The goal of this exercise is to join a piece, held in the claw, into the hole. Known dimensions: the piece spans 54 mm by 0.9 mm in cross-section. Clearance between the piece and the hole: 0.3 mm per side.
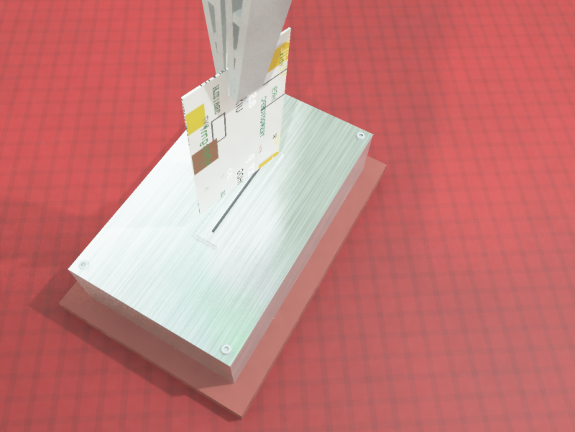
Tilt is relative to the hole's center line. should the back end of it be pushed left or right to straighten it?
left
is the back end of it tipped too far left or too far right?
right
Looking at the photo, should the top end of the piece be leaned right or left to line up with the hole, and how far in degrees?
Left, 2°
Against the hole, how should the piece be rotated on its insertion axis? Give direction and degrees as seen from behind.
Anticlockwise 16°
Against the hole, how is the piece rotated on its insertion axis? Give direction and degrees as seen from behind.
Clockwise 16°
